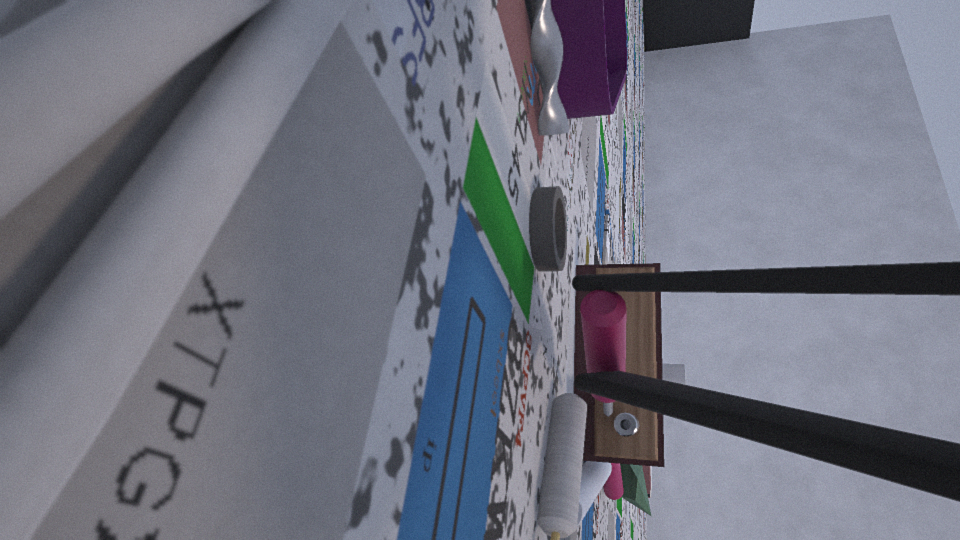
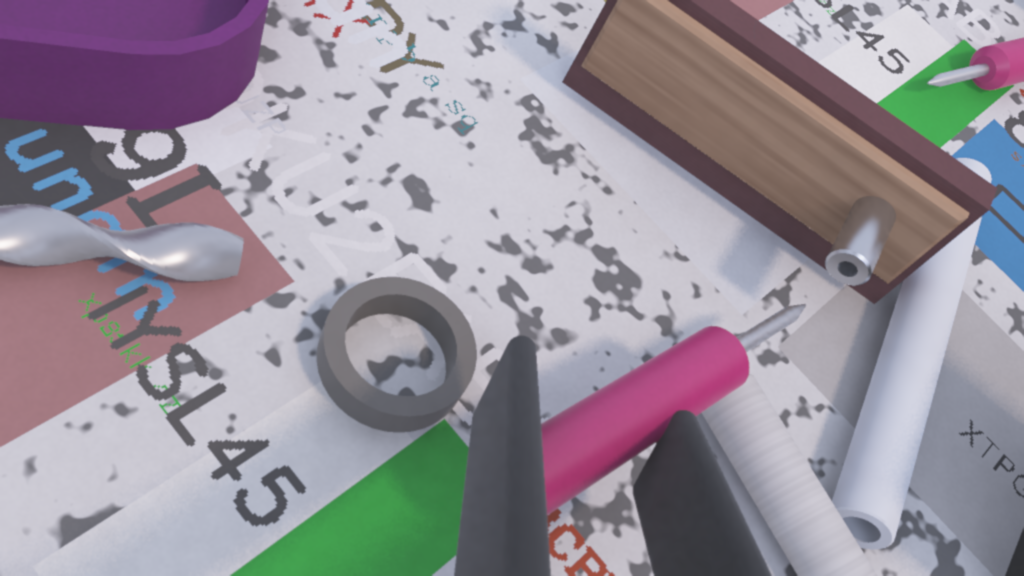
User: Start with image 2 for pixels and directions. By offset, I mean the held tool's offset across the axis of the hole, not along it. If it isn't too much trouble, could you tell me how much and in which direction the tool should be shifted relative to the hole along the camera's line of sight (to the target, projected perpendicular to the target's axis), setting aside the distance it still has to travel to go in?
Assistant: 4.0 mm toward the camera

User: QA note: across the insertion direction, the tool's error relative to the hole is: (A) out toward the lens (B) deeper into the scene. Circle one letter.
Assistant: B

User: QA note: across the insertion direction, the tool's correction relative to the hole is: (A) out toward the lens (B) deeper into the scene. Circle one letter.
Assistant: A

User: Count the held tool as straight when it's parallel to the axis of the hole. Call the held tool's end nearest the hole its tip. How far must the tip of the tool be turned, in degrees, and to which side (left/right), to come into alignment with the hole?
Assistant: 20 degrees, left

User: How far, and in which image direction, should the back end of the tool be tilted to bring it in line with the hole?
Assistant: 20° to the right

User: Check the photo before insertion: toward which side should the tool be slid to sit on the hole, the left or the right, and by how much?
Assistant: The right, 3.5 mm

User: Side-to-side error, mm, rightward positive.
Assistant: -3.5 mm

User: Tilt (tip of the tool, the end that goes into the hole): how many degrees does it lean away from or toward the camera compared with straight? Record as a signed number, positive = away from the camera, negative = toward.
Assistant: 10°

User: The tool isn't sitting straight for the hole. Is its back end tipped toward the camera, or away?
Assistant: Toward

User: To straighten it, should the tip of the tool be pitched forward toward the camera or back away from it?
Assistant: The tip should be pitched forward toward the camera.
